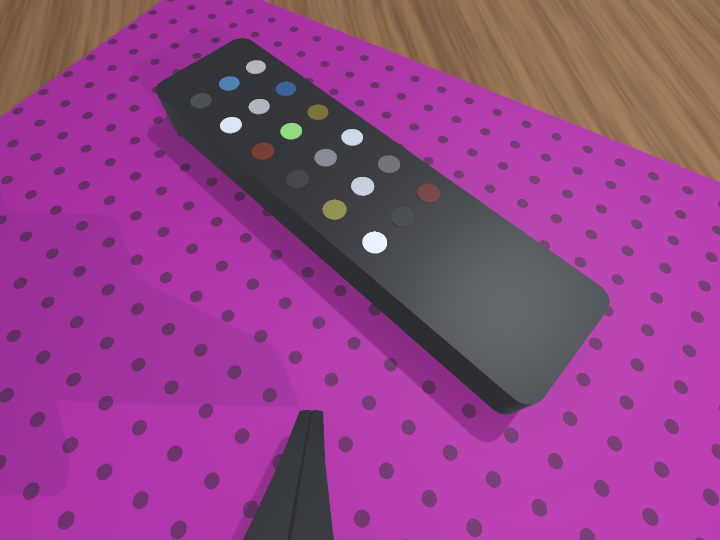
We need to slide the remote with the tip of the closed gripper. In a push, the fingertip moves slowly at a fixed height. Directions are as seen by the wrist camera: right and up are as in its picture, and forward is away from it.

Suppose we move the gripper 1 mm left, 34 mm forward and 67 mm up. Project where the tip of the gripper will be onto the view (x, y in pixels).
(320, 178)

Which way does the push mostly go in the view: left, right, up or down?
up

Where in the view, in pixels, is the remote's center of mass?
(353, 195)

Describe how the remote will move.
It slides, and turns clockwise by about 10° (seen from above).
